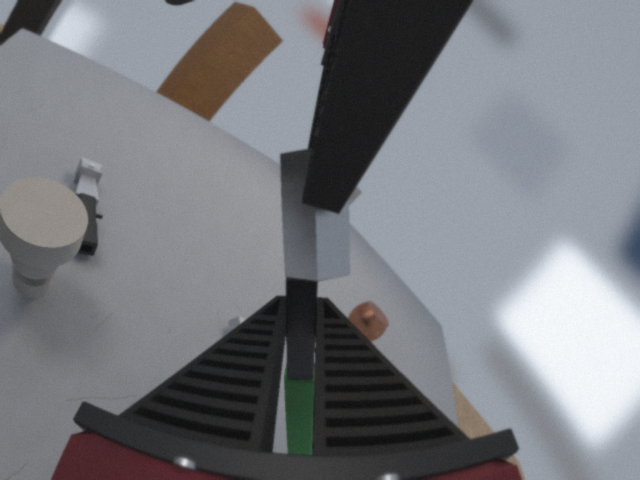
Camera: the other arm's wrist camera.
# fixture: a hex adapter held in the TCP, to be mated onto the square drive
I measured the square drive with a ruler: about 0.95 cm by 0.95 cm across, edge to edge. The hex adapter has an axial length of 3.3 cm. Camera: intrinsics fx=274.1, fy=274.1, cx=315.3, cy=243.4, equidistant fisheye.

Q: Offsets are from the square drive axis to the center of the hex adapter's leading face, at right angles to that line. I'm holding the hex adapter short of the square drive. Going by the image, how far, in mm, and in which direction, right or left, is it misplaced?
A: 4.4 mm, right
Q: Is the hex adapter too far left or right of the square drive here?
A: right
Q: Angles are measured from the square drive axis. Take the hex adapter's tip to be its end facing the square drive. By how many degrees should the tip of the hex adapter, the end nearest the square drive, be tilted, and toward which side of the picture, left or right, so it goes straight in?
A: 4.1° to the left
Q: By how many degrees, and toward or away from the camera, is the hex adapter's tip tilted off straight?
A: 9.3 degrees, toward the camera.
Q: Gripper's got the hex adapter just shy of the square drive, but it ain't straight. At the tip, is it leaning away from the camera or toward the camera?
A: Toward
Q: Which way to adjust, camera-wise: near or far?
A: Far.
